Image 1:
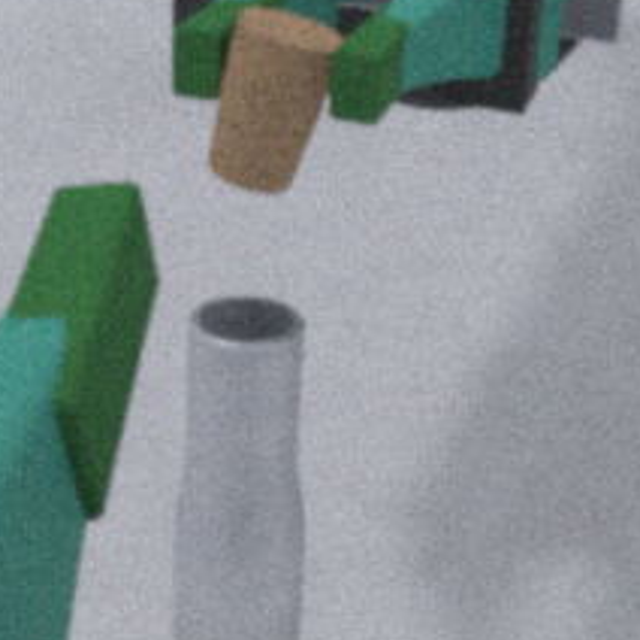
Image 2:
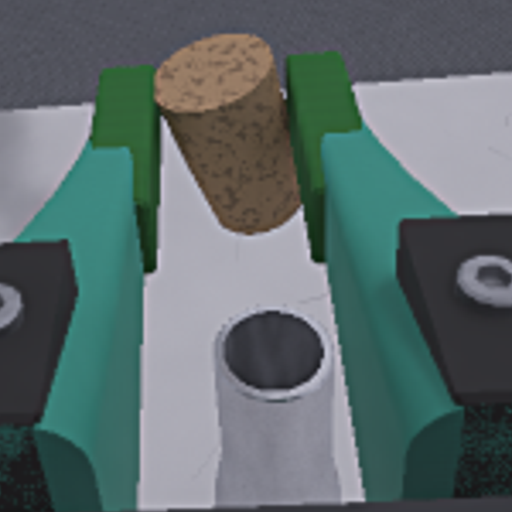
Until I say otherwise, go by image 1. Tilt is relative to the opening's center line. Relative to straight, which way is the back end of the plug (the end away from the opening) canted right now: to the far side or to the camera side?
Camera side

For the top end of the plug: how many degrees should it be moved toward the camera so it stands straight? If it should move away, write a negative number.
-3°

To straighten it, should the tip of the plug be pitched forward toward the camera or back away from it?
The tip should be pitched forward toward the camera.

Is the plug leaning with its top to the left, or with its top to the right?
Top to the right

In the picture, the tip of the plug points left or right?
left

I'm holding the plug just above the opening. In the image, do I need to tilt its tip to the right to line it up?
Yes

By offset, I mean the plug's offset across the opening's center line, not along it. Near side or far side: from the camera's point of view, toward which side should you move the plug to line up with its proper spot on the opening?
Far side

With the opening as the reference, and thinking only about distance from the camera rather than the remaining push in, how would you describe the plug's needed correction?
Further from the camera

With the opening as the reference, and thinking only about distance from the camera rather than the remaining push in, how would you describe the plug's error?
Closer to the camera than the target
